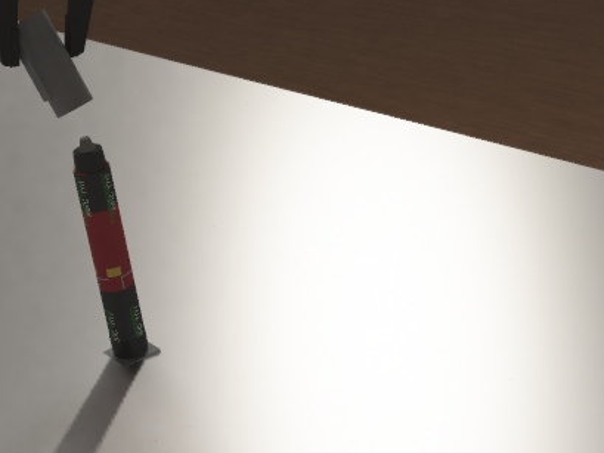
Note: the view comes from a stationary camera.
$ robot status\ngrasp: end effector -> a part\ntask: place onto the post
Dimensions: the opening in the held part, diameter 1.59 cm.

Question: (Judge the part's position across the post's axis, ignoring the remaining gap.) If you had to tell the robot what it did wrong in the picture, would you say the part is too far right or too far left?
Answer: I'd say it's too far left.
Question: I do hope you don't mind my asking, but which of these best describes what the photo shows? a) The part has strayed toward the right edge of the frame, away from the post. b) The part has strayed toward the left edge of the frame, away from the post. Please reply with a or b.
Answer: b
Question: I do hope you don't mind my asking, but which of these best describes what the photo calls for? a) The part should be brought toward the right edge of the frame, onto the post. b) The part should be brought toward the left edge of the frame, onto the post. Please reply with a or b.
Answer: a
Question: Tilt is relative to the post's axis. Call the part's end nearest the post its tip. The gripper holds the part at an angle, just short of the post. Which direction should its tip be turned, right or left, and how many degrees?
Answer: Left, 17 degrees
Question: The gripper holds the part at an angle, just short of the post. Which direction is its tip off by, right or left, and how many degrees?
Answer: Right, 17 degrees
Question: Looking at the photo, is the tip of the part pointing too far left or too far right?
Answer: It's pointing too far right.
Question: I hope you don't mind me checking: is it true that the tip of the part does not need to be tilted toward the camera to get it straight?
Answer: Yes
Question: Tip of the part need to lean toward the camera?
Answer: No
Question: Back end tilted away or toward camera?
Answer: away
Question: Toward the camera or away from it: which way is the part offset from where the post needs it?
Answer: Away
